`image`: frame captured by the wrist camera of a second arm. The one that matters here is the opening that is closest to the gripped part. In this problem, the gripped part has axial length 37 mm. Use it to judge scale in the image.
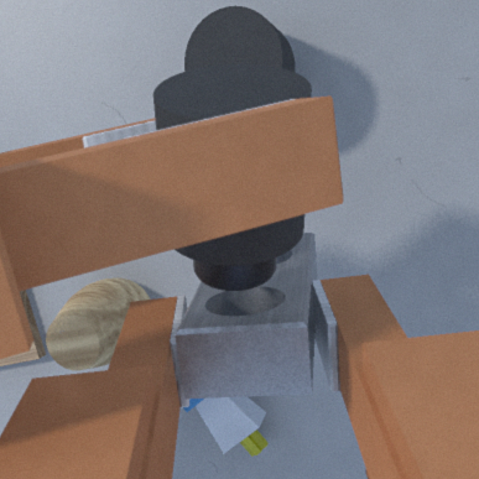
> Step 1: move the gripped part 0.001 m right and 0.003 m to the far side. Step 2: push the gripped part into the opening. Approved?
No. Swing the gripped part's back end 5° left and 14° to the far side, pivoting on its tip. Then make that move, and push it straight in.
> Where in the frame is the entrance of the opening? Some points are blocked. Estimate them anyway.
[245, 300]
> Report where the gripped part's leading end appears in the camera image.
[235, 269]
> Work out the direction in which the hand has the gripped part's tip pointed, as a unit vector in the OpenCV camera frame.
[0.05, 0.74, 0.67]
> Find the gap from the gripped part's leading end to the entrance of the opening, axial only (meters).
0.008
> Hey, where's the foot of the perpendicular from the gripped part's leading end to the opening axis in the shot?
[241, 263]
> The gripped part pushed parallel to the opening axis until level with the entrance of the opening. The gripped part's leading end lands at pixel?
[239, 306]
